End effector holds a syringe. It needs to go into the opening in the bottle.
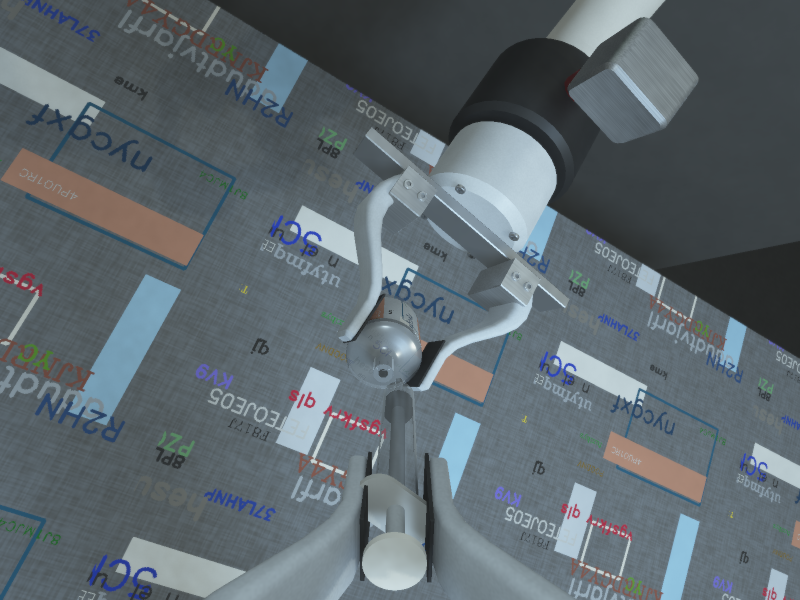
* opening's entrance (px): [383, 373]
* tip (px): [399, 381]
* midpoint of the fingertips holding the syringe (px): [397, 479]
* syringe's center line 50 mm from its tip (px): [397, 458]
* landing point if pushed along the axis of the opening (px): [398, 366]
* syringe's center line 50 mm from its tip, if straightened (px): [400, 472]
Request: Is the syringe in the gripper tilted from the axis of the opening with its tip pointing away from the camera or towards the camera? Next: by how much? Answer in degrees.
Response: away, 5 degrees
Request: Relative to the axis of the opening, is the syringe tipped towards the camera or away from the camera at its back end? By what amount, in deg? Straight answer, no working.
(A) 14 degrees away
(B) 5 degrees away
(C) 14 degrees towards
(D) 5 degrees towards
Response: D
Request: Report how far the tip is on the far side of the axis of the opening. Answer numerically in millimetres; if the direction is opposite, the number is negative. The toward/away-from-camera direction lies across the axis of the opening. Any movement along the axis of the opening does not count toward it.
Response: -4
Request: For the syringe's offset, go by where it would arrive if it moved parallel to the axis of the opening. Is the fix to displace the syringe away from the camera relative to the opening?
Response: Yes
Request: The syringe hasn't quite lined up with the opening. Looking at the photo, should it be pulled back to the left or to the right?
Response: It should be pulled back to the left.
